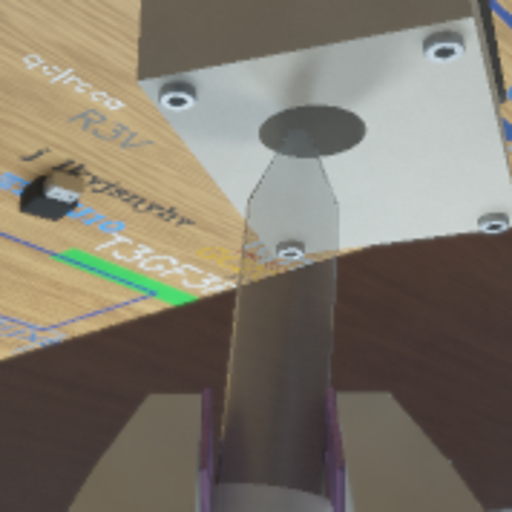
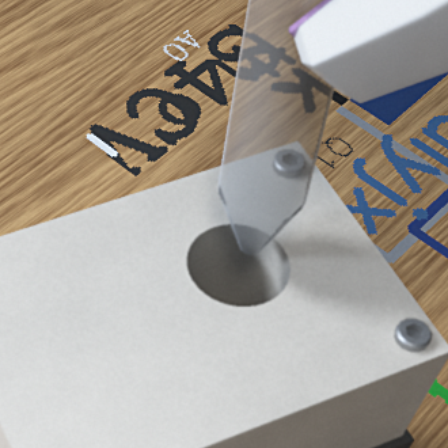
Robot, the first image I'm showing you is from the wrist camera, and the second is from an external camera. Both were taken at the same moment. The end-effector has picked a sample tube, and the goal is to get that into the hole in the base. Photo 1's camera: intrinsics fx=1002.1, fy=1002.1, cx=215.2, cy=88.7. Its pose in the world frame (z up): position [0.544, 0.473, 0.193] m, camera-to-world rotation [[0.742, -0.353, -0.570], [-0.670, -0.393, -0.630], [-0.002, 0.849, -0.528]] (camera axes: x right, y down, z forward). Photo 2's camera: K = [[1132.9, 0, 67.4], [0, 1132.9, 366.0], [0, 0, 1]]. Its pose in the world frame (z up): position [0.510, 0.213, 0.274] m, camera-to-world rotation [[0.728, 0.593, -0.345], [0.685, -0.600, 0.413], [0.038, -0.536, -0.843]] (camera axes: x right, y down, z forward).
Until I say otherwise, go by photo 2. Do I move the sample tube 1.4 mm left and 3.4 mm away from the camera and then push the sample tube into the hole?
Not yet. That move goes the wrong way. Swing the sample tube's tail end 2.7° right and 6.1° towards the camera, pivoting on its tip. Move the sample tube 1.4 mm left and 3.4 mm towards the camera. Then slide it straight in.
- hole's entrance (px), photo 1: (312, 132)
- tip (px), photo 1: (299, 134)
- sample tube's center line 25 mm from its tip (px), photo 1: (288, 260)
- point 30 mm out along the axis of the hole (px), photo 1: (320, 284)
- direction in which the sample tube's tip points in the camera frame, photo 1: [0.12, -0.85, 0.52]
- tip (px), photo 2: (250, 247)
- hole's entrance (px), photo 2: (238, 264)
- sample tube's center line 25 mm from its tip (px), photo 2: (271, 147)
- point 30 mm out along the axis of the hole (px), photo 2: (266, 158)
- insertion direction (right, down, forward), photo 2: [-0.04, 0.54, 0.84]
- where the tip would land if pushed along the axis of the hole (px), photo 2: (248, 253)
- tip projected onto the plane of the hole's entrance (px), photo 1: (299, 126)
